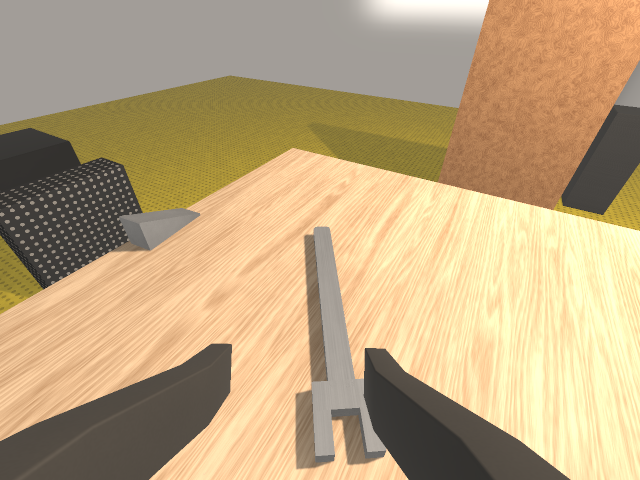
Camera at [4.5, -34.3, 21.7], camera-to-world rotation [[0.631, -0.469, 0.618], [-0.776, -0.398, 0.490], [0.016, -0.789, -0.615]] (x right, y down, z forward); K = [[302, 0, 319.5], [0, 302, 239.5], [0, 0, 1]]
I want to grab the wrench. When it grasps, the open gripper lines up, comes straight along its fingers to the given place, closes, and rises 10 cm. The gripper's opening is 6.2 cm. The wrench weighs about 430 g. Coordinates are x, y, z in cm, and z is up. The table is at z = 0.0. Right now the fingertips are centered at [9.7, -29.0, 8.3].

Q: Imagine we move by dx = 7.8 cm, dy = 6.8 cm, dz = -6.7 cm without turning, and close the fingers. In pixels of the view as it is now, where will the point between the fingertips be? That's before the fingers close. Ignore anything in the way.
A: [302, 297]

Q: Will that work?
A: No.

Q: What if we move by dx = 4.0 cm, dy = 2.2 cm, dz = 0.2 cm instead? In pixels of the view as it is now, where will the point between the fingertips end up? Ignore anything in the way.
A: [315, 294]

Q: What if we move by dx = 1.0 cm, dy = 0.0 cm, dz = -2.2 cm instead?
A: [311, 378]

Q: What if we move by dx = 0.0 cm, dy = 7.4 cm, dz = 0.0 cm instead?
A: [204, 293]

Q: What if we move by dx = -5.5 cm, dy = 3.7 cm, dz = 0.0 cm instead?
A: [140, 414]

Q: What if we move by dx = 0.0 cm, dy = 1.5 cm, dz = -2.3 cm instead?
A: [278, 375]

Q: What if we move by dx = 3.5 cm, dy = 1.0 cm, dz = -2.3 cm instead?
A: [325, 336]

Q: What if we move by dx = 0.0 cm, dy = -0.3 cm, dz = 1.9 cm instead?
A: [300, 350]

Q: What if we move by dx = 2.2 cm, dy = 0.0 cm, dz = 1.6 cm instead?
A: [327, 319]
